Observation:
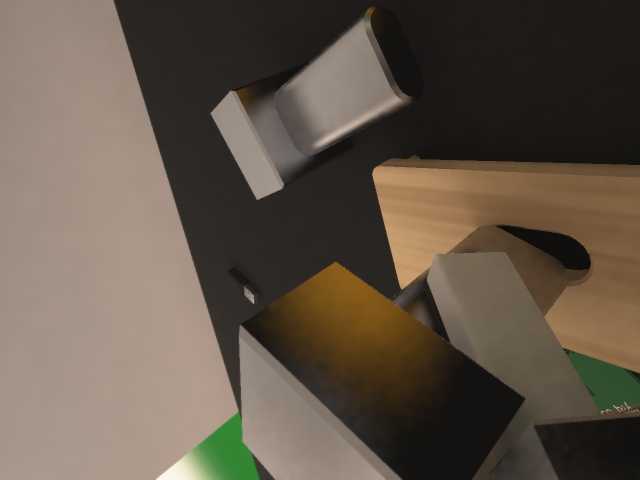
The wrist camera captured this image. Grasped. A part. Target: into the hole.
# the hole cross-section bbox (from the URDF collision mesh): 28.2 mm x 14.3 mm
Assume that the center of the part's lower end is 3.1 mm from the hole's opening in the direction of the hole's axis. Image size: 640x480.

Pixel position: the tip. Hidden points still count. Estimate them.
(517, 258)
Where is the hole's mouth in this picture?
(531, 254)
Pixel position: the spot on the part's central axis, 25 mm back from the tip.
(472, 304)
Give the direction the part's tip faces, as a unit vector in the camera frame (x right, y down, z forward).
[0.70, -0.41, 0.59]
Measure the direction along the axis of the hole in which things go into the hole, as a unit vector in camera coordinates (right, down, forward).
[0.73, -0.47, 0.50]
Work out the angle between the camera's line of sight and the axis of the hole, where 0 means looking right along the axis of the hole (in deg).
41
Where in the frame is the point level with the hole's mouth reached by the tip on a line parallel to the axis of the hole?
(523, 252)
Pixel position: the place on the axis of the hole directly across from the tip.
(525, 259)
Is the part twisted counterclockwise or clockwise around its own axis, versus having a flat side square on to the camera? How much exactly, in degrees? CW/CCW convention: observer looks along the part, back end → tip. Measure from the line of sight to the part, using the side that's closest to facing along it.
13 degrees counterclockwise
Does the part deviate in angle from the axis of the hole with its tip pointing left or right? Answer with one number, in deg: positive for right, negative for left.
0
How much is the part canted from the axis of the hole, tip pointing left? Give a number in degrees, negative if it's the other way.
0
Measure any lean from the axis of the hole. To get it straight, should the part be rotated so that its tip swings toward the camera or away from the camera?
Toward the camera
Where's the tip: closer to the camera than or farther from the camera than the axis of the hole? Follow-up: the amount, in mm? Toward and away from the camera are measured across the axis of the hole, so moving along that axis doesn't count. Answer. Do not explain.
1.4 mm farther
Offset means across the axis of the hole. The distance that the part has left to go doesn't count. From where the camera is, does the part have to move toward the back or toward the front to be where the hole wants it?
front
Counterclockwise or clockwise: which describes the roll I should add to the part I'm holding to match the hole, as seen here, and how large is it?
Counterclockwise, 25°.
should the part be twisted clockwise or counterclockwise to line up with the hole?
counterclockwise
